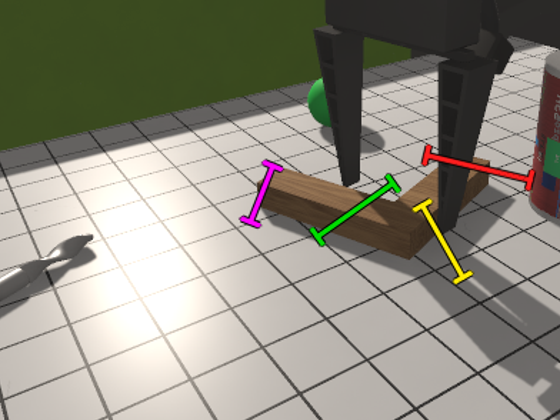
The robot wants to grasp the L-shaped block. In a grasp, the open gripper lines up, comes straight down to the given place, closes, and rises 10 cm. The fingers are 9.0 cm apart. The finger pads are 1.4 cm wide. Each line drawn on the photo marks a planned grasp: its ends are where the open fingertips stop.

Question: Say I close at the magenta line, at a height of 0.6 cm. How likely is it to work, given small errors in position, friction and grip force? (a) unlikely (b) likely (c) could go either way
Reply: a
